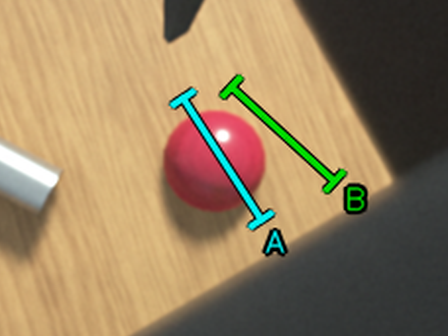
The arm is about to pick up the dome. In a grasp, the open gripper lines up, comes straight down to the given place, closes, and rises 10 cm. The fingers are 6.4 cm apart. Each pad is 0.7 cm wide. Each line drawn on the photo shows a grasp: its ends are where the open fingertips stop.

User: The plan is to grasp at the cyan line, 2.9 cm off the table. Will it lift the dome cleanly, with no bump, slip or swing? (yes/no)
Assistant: no
